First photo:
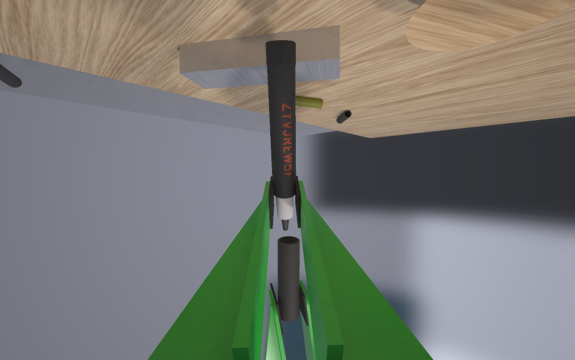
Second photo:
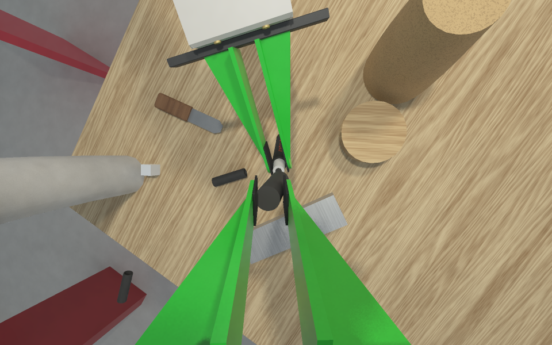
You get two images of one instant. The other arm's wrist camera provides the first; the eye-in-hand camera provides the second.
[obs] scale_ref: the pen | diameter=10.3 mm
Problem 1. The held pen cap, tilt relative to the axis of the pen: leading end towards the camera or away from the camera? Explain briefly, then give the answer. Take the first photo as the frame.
Leading end at x=288, y=239
30 mm back along its center line: x=288, y=285
If it were straight, that would be at x=289, y=277
The difference has a component of 9.9 px towards the camera
At about 1.2 px/mm, that's 9.9 / 1.2 = 8.2 mm
Its rear end leans asin(8.2 / 30) = 16° that way, so its leading end points away from the camera
Answer: Away
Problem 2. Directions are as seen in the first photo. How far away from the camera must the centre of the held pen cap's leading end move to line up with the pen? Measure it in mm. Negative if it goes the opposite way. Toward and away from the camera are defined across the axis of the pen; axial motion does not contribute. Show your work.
The first photo: leading end at x=288, y=239, pen at x=285, y=229
The second photo: leading end at x=279, y=180, pen at x=278, y=176
Let g be the gap along the axis, d the offset away from the first photo's camera, and s the offset to the right in the first photo
s ≈ 1.7 mm
In the first photo it looks 6.6 mm out along the axis: 0.82 g - 0.57 d = 6.6
In the second photo it looks 2.9 mm out along the axis: 0.44 g + 0.84 d - 0.32 s = 2.9
Solving: g = 8.0 mm, d = -0.1 mm
Answer: 0.1
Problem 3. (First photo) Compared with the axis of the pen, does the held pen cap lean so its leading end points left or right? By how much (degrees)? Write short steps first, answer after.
Leading end at x=288, y=239
30 mm back along its center line: x=288, y=285
If it were straight, that would be at x=289, y=277
The difference has a component of 1.0 px left
At about 1.55 px/mm, that's 1.0 / 1.55 = 0.6 mm
Its rear end leans asin(0.6 / 30) = 1° that way, so its leading end points right
Answer: 1° right
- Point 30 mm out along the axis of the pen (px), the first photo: x=286, y=267
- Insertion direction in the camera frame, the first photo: [-0.02, -0.92, -0.40]
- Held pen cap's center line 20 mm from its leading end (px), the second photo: x=275, y=186
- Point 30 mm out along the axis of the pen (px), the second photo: x=275, y=196
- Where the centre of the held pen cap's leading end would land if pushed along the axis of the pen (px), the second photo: x=280, y=175
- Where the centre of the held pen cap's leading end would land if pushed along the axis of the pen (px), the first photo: x=288, y=229
